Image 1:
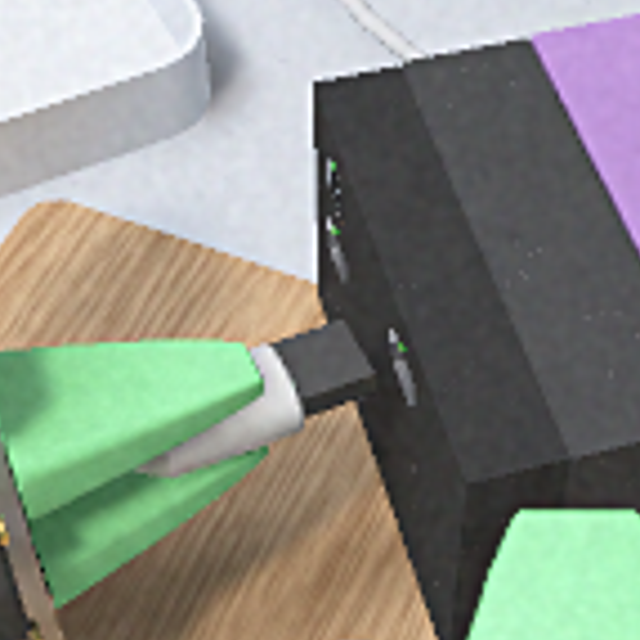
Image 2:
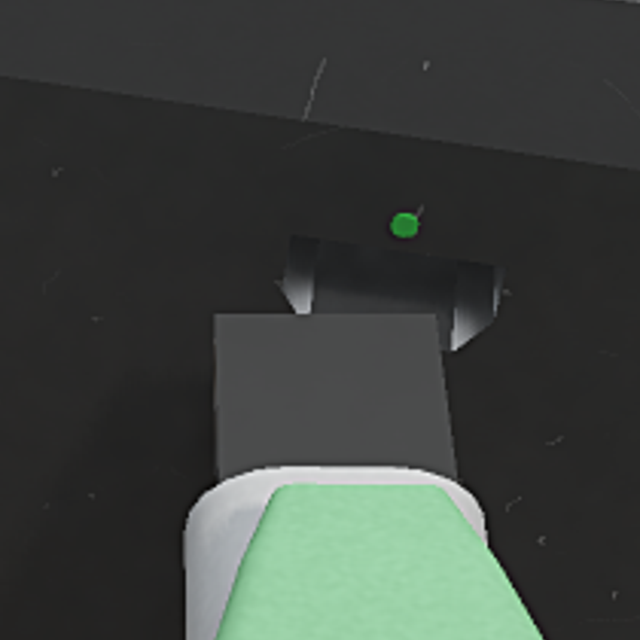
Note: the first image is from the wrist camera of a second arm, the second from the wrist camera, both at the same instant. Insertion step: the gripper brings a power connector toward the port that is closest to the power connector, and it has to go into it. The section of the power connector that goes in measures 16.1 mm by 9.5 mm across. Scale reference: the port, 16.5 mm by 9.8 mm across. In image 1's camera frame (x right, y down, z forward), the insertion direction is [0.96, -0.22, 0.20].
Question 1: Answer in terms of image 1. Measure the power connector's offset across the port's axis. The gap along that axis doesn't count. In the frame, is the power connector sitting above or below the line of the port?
Above

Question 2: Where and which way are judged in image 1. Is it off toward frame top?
Yes

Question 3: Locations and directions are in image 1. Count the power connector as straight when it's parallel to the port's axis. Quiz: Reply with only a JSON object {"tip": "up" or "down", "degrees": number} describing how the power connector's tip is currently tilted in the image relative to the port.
{"tip": "up", "degrees": 6}

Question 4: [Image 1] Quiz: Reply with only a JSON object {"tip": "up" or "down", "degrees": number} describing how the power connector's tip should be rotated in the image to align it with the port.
{"tip": "down", "degrees": 6}

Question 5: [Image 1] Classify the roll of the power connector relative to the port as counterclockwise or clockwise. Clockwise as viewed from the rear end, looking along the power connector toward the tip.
Counterclockwise

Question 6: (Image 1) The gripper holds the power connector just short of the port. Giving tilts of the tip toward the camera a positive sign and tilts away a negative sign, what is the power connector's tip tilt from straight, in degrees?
-5°

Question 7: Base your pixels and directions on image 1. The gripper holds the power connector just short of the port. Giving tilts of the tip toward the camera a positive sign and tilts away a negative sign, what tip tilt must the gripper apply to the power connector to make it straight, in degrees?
+5°

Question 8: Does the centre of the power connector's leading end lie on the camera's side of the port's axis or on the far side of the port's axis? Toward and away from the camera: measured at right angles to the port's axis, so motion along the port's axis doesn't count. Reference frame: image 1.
Far side

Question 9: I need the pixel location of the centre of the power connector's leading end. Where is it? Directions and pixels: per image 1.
(360, 360)

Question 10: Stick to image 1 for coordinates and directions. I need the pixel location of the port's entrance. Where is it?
(402, 370)

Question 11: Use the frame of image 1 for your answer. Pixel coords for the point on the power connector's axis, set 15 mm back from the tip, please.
(292, 384)

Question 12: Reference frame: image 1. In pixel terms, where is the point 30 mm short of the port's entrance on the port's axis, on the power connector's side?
(259, 403)

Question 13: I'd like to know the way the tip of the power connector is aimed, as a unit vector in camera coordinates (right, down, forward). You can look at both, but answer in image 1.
[0.90, -0.32, 0.28]

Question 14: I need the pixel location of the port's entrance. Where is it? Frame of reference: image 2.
(389, 296)

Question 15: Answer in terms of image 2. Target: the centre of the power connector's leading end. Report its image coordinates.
(321, 357)

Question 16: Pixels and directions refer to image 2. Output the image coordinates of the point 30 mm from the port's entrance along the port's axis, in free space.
(359, 603)

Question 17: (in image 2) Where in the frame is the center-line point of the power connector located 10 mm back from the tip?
(328, 456)

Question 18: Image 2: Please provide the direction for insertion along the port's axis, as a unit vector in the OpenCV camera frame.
[0.15, -0.71, 0.69]

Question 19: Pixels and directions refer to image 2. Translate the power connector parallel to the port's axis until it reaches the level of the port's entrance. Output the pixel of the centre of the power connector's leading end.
(329, 287)

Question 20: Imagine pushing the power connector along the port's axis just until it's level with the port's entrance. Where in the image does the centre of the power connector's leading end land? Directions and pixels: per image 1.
(395, 352)
